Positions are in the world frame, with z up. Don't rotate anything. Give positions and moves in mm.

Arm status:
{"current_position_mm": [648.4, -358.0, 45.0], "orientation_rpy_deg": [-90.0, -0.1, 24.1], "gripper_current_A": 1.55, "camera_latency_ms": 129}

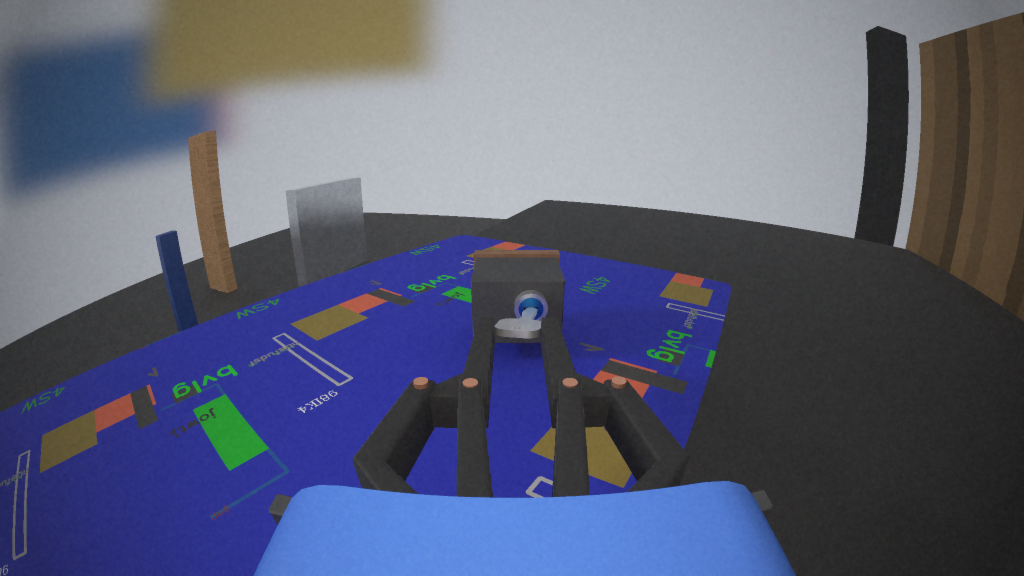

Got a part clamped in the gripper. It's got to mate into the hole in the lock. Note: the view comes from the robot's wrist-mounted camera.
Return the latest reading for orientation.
[-90.0, -0.1, 24.1]
